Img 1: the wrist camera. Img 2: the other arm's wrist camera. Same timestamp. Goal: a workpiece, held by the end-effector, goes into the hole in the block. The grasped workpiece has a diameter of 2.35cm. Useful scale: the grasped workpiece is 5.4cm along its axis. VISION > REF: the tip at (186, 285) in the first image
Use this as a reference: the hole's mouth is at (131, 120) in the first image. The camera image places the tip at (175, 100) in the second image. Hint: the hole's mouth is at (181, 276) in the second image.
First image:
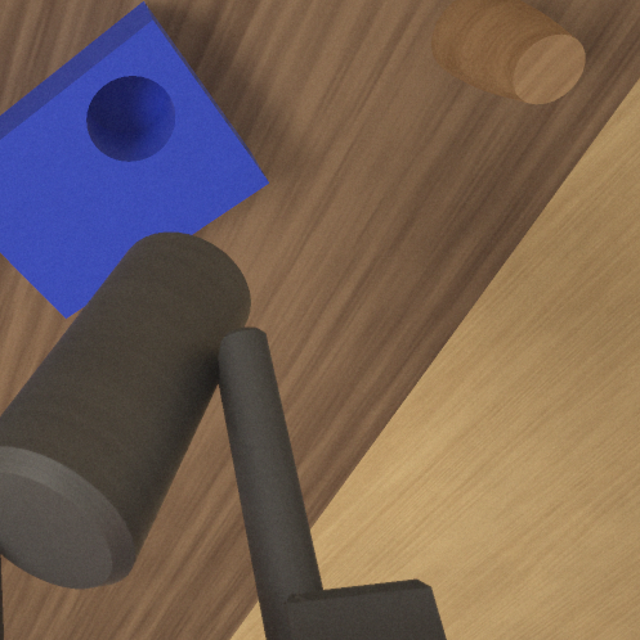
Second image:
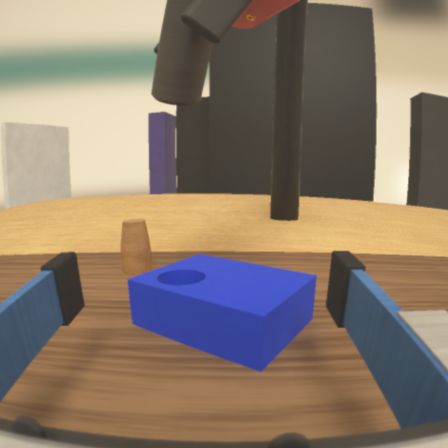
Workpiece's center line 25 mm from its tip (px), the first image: (131, 377)
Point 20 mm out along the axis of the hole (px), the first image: (137, 146)
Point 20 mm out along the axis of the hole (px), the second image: (179, 237)
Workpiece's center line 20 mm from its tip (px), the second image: (182, 59)
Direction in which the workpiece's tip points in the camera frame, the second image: [-0.22, 0.70, 0.68]
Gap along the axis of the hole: 86.4 mm
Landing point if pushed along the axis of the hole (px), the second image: (179, 275)
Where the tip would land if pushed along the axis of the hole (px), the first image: (141, 117)

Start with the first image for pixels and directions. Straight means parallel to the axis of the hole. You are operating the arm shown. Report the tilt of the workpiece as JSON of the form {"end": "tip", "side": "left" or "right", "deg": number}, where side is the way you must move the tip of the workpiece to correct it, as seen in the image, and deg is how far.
{"end": "tip", "side": "left", "deg": 27}

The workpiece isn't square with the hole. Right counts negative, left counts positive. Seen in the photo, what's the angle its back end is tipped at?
27°

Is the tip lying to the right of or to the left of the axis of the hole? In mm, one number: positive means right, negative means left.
2.8

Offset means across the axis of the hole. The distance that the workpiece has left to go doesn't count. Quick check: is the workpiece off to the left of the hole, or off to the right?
It's off to the right.

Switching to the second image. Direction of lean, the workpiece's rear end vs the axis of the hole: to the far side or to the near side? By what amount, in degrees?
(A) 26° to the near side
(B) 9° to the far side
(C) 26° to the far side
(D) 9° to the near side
A

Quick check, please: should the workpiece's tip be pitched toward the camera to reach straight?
Yes
